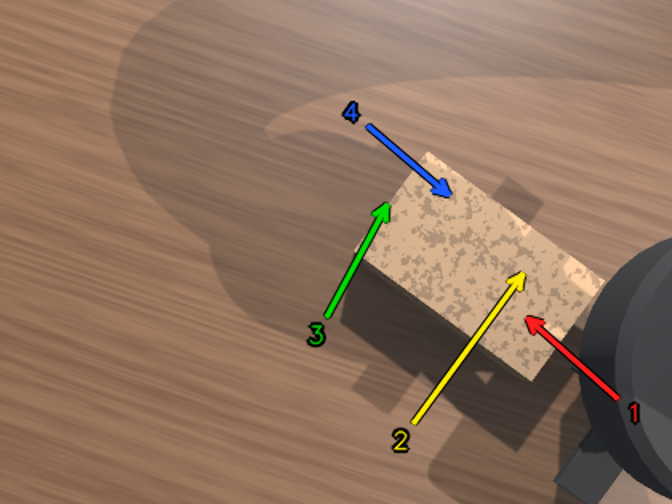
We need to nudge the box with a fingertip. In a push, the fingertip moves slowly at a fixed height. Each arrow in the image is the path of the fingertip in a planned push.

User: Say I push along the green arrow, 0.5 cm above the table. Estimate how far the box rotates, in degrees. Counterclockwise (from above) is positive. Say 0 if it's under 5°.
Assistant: -36
